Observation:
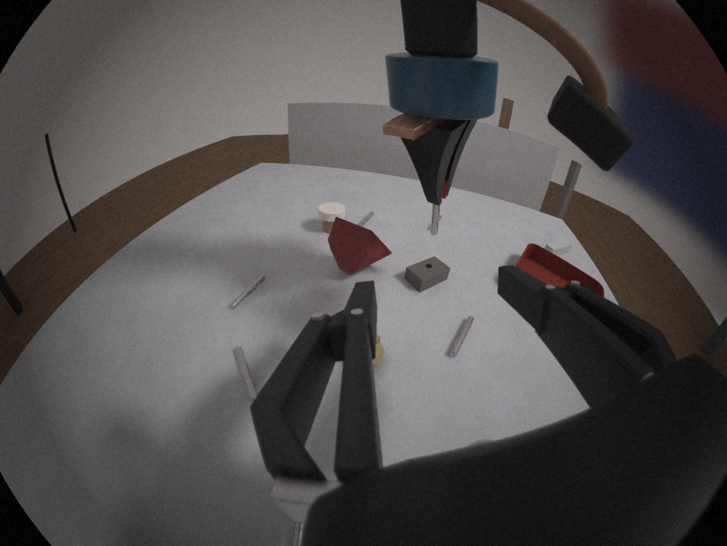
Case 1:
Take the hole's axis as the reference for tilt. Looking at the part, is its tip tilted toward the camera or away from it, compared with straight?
away
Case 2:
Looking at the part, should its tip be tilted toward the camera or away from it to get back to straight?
toward
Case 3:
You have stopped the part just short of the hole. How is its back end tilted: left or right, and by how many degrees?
Left, 6°
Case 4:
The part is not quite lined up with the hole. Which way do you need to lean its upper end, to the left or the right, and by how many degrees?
To the right, 6°
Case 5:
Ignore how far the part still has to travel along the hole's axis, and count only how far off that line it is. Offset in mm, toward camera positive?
10 mm
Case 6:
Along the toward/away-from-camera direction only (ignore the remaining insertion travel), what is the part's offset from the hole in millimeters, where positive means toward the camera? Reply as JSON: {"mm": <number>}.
{"mm": 10}
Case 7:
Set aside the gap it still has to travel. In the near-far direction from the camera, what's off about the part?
It's too near the camera.
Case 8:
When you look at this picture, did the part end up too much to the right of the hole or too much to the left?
left
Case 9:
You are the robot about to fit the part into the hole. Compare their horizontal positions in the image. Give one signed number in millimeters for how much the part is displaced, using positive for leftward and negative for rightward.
+3 mm
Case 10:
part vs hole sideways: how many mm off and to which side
3 mm, left
